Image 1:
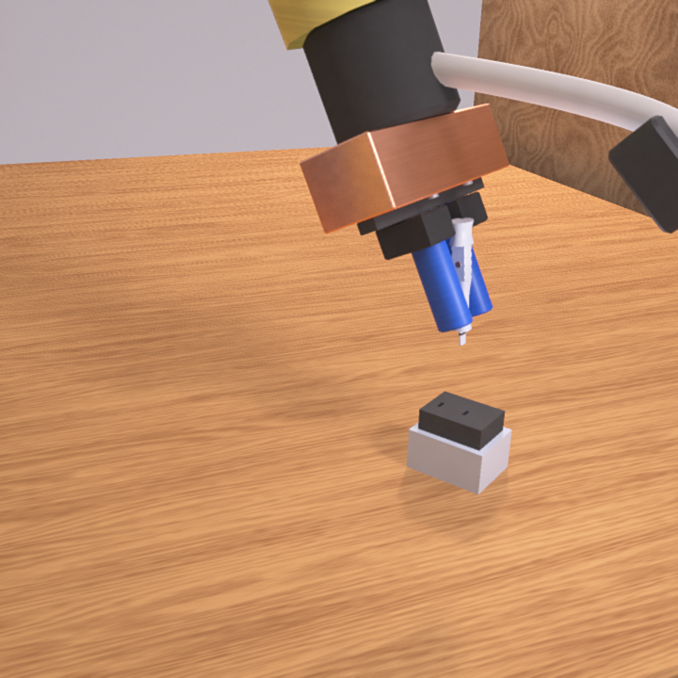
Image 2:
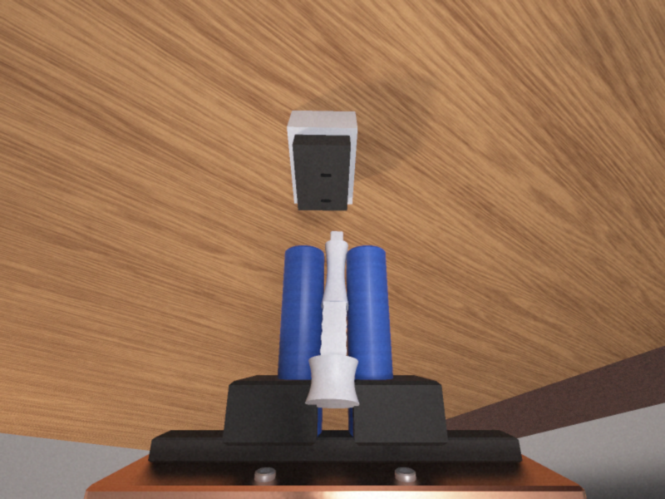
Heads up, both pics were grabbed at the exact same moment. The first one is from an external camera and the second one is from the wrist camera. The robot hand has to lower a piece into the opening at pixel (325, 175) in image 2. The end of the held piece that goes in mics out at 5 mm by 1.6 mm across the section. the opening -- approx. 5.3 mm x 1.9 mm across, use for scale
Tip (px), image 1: (462, 343)
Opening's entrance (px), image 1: (465, 413)
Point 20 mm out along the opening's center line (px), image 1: (468, 378)
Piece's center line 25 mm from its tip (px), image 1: (461, 295)
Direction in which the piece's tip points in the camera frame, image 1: [0.05, 0.94, 0.32]
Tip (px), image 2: (336, 232)
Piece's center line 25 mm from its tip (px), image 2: (335, 285)
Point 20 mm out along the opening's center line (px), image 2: (324, 198)
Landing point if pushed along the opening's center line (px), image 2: (336, 180)
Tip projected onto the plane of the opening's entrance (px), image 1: (456, 415)

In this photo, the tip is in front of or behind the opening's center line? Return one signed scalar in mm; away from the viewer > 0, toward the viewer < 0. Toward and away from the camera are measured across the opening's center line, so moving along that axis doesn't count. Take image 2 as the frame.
2.6

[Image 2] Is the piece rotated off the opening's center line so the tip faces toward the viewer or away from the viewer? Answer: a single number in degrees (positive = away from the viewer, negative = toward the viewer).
-6

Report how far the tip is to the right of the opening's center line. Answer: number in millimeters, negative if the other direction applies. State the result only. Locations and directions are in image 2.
5.3

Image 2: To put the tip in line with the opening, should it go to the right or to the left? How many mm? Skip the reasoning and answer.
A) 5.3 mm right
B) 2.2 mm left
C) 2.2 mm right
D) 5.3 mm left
D

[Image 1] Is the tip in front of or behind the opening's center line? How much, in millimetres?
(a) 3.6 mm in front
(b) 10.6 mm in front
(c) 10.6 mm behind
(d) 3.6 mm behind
a

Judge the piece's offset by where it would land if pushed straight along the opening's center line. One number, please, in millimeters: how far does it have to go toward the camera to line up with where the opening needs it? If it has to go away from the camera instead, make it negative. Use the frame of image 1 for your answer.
-3.6 mm
